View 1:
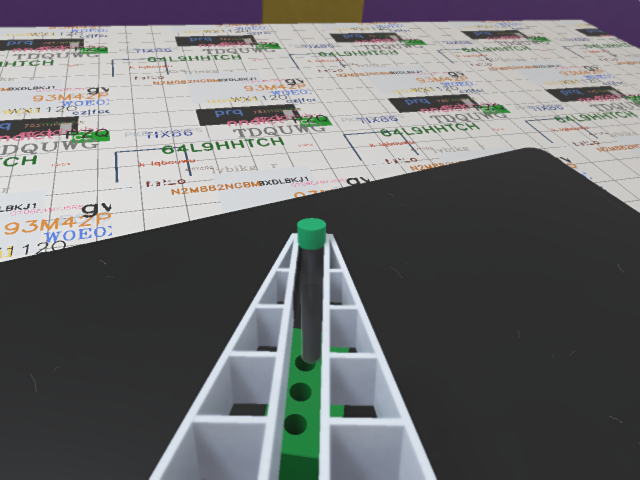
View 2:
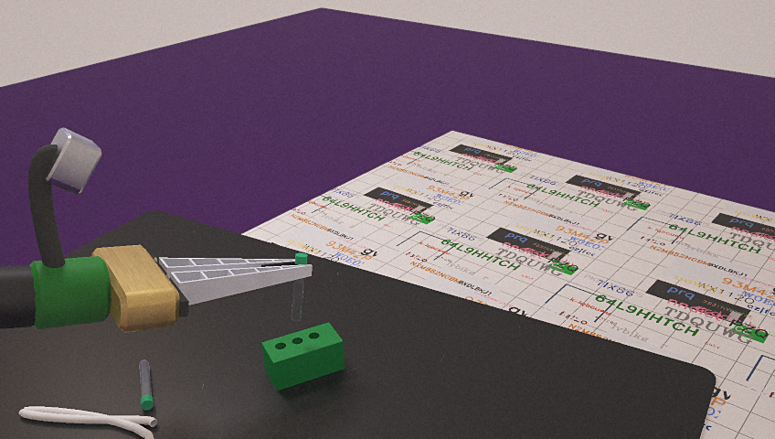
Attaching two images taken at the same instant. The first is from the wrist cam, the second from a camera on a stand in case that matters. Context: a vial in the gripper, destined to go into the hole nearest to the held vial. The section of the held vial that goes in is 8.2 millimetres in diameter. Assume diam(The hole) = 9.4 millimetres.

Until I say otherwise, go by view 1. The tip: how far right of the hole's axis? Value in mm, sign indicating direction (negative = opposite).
3.1
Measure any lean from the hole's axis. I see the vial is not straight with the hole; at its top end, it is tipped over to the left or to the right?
It is tipped to the left.
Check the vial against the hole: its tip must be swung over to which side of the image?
Left
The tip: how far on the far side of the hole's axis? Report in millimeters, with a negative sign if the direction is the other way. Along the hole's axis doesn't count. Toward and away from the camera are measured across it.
-0.6
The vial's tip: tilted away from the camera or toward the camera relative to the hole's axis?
Toward
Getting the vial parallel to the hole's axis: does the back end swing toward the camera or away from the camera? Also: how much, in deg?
Toward, 12.3°
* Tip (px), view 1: [311, 357]
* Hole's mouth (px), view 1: [300, 391]
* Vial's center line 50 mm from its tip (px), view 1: [311, 244]
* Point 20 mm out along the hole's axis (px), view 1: [303, 362]
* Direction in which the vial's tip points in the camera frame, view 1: [0.00, 0.89, 0.45]
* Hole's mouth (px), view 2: [297, 340]
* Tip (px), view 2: [295, 319]
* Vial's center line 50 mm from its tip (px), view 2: [300, 264]
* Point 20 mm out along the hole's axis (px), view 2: [295, 321]
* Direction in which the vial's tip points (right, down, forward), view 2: [-0.12, 0.95, 0.28]
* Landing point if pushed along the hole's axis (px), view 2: [298, 342]
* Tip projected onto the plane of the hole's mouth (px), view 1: [307, 393]
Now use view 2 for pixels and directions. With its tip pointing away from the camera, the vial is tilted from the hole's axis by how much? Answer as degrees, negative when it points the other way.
-9.1
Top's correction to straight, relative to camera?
9.1° toward the camera.
